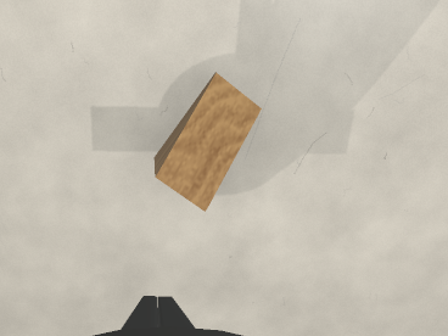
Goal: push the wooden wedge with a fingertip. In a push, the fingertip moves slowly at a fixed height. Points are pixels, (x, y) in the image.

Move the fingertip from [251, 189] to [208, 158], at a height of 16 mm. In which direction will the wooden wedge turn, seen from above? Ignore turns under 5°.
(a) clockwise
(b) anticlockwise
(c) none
c

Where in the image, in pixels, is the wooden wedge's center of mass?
[199, 150]

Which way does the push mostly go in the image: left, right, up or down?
left
